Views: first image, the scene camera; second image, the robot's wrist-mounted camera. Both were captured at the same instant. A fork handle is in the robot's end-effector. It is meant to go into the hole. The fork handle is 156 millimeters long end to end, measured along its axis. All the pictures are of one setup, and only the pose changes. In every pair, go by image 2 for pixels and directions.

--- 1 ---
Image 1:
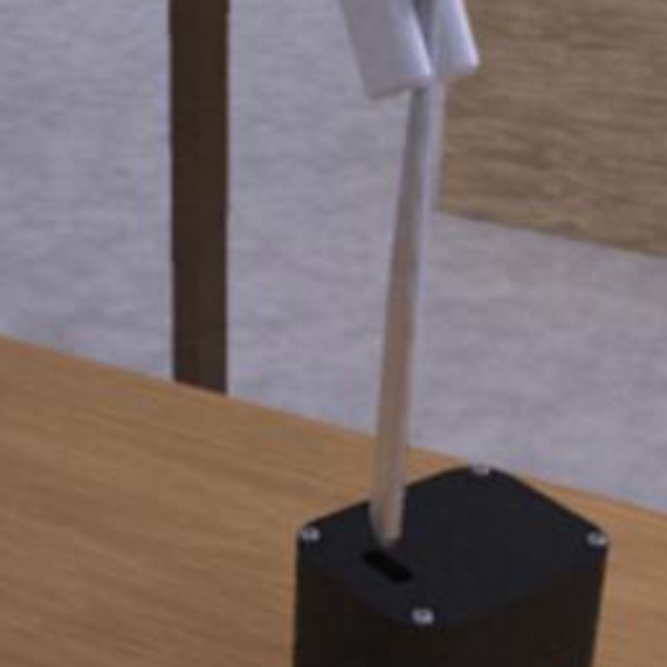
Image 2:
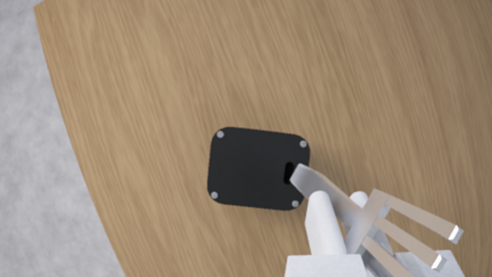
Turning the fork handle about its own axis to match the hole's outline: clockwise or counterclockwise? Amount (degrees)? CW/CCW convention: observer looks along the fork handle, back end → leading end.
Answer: Counterclockwise, 22 degrees

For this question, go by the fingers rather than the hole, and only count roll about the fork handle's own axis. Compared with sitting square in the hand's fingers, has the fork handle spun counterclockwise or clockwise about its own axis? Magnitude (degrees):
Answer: Clockwise, 28 degrees

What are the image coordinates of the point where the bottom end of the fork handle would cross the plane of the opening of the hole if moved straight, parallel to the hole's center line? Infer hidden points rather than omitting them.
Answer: (293, 171)

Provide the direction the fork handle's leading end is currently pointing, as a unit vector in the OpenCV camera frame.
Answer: [0.03, -0.22, 0.98]

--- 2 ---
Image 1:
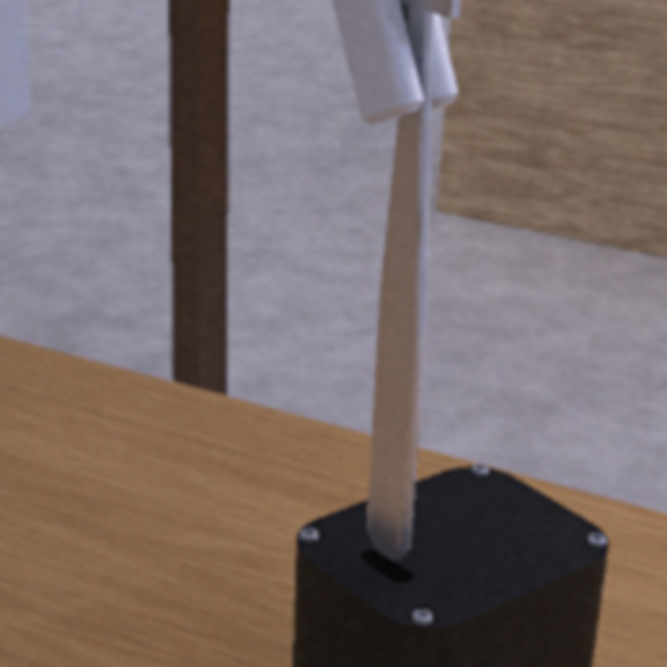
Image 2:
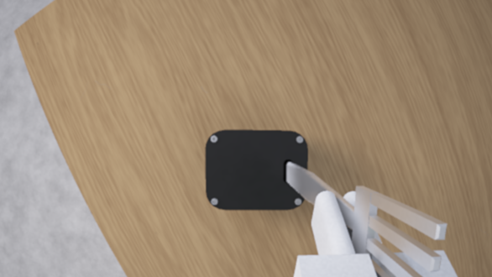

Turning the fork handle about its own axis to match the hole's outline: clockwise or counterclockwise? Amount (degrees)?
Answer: 0 degrees

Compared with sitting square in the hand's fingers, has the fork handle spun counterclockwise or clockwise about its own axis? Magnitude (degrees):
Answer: 0 degrees

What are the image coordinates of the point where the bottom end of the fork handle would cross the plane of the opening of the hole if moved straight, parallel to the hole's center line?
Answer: (288, 171)

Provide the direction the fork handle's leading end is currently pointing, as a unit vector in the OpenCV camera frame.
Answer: [0.00, -0.22, 0.97]
